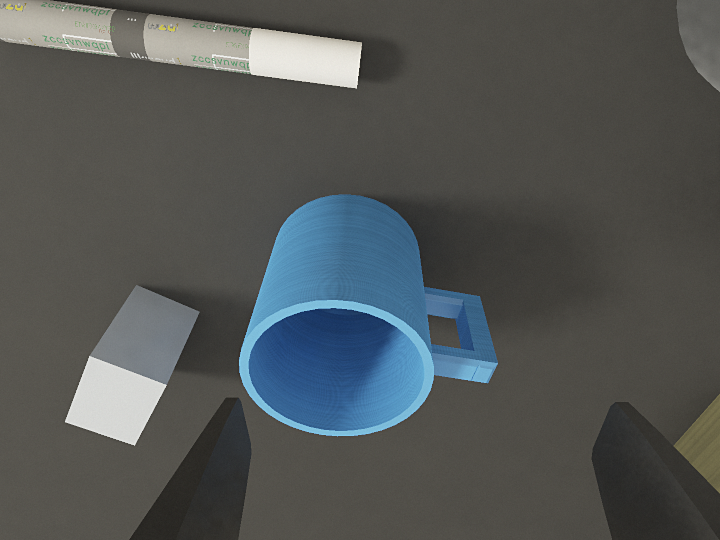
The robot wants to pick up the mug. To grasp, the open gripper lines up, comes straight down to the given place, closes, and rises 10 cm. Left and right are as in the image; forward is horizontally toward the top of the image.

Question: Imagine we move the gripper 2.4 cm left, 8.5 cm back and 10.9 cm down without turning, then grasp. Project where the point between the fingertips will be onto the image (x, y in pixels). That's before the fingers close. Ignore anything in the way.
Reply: (345, 349)

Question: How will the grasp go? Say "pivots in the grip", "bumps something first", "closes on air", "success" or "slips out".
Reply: success
